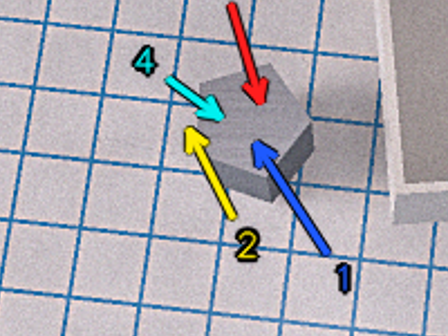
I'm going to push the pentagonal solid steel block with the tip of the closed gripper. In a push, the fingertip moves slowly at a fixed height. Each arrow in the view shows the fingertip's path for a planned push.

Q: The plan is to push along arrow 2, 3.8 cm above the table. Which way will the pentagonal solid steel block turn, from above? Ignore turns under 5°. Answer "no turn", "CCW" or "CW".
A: CW

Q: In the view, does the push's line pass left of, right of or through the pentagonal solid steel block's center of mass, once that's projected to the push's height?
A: Left of it

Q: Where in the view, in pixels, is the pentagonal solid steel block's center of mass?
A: [252, 134]

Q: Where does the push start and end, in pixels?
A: From [232, 216] to [189, 130]
